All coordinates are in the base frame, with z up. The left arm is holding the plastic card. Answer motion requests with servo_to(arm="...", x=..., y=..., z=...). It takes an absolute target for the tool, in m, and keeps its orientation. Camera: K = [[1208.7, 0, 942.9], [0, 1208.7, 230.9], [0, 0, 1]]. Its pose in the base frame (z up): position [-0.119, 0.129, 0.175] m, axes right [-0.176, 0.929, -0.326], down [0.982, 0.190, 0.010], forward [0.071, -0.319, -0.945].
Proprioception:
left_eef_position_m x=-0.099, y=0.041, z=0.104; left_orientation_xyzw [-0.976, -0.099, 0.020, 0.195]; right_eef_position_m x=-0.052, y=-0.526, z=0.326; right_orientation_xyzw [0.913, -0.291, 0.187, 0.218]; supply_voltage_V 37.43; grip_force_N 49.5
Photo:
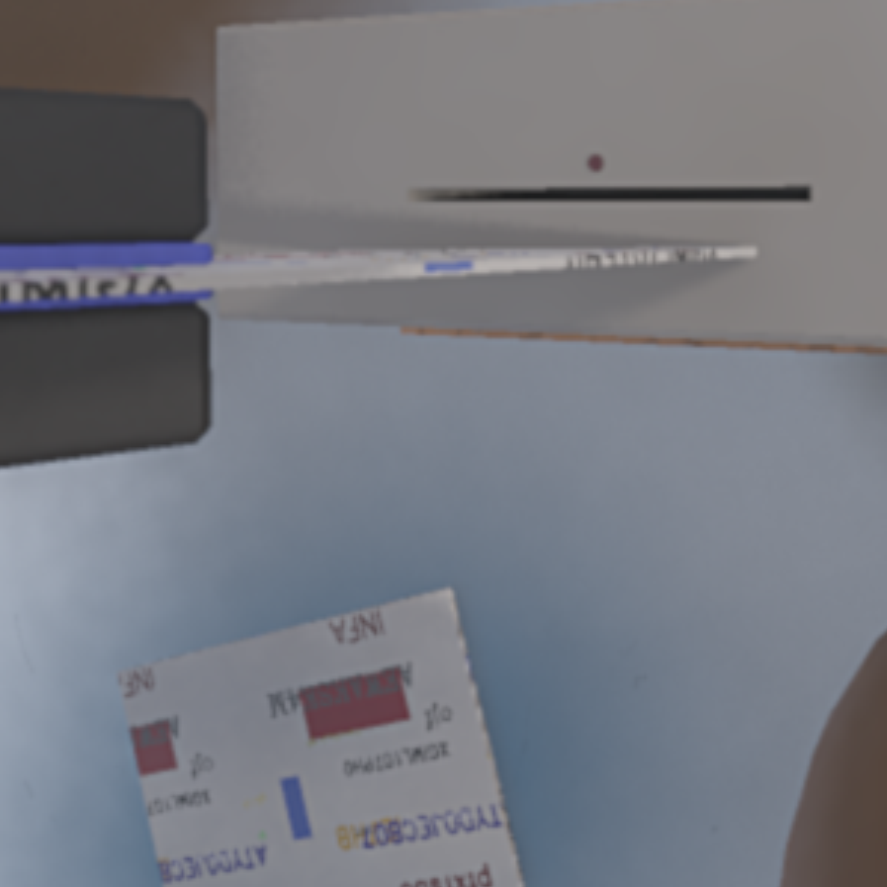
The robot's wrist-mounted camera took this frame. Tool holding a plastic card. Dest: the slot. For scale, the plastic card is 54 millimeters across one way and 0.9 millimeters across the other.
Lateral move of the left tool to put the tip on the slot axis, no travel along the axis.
servo_to(arm="left", x=-0.107, y=0.045, z=0.104)

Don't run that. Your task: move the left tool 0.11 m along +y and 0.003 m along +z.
servo_to(arm="left", x=-0.099, y=0.151, z=0.107)
